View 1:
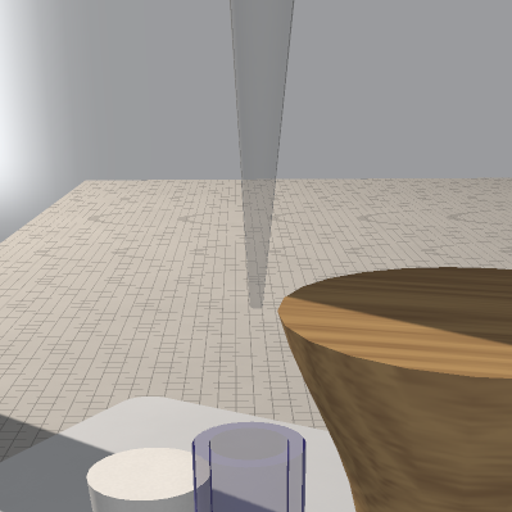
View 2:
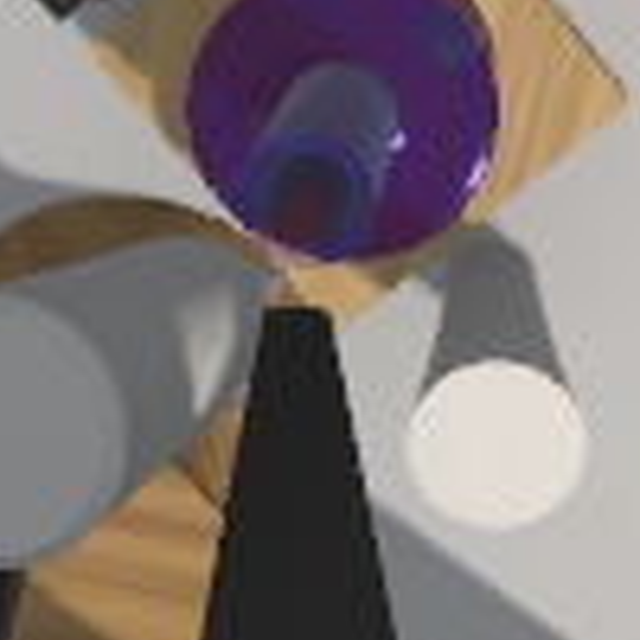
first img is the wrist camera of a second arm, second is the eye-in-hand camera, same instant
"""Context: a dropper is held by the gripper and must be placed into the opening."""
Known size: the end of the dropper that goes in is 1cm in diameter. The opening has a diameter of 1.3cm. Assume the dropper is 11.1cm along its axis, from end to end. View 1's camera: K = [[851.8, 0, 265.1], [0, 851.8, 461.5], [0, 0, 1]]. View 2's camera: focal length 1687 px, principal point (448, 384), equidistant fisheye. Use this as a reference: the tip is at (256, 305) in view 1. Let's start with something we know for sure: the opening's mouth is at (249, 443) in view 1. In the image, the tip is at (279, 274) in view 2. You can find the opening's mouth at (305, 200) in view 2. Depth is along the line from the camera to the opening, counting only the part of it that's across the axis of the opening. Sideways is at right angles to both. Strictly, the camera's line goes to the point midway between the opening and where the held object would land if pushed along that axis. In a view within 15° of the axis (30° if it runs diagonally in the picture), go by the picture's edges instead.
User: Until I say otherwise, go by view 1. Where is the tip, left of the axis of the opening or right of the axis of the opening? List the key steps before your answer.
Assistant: Tip at (256, 305), opening at (249, 443)
Gap along the axis ≈ 21.6 mm
Pushed straight in, it lands at (257, 434)
Its miss has a component of 8.1 px right
Scale that way ≈ 6.11 px/mm
Offset = 8.1 / 6.11 = 1.3 mm
So: right
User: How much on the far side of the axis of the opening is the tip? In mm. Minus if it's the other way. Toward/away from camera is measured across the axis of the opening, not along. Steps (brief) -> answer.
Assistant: View 1: tip at (256, 305), opening at (249, 443)
View 2: tip at (279, 274), opening at (305, 200)
Let g be the gap along the axis, d the offset away from view 1's camera, and s the offset to the right in view 1
s ≈ 1.3 mm
In view 1 it looks 21.3 mm out along the axis: 0.92 g + 0.4 d = 21.3
In view 2 it looks 9.4 mm out along the axis: 0.26 g + 0.86 d + 0.43 s = 9.4
Solving: g = 21.5 mm, d = 3.8 mm
So: 3.8
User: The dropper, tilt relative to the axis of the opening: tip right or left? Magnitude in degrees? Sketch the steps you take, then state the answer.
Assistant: Tip at (256, 305)
30 mm back along its center line: (259, 101)
If it were straight, that would be at (254, 95)
The difference has a component of 4.7 px right
At about 7.3 px/mm, that's 4.7 / 7.3 = 0.6 mm
Its tail end leans asin(0.6 / 30) = 1° that way, so its tip points left
So: 1° left
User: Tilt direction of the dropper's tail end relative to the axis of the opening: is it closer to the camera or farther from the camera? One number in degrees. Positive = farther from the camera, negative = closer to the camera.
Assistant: -12
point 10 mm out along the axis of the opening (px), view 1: (248, 384)
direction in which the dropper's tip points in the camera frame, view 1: [-0.02, 0.80, 0.60]
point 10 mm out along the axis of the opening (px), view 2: (298, 219)
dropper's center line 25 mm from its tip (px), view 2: (244, 293)
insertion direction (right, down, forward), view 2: [0.02, -0.35, 0.94]
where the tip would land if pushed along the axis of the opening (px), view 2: (298, 227)
